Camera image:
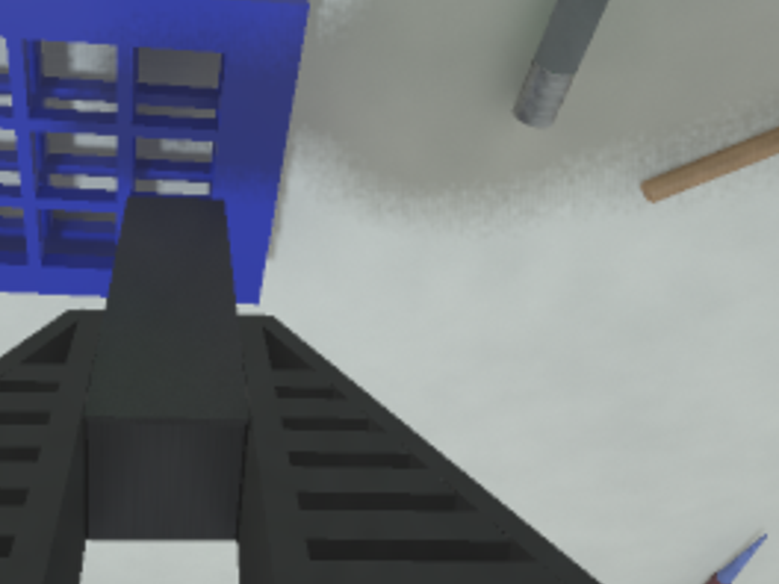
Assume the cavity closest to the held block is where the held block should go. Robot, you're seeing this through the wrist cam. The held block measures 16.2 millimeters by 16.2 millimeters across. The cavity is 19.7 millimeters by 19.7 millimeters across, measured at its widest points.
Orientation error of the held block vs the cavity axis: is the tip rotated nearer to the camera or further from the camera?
further
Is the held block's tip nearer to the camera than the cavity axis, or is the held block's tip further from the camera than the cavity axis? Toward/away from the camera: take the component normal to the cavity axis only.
further
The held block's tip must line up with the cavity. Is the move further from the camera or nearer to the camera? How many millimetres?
nearer, 3 mm
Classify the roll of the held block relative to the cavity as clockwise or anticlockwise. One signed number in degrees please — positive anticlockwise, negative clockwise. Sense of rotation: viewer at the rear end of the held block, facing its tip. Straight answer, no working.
1.0
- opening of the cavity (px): [177, 90]
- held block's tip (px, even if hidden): [174, 239]
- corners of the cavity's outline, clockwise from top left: [132, 46], [226, 53], [218, 130], [131, 125]
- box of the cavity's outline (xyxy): [131, 46, 226, 130]
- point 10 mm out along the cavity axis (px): [175, 115]
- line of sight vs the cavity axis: 30.6°
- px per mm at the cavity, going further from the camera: 4.0
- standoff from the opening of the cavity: 45 mm
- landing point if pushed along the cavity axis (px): [181, 100]
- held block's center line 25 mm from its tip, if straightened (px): [168, 357]
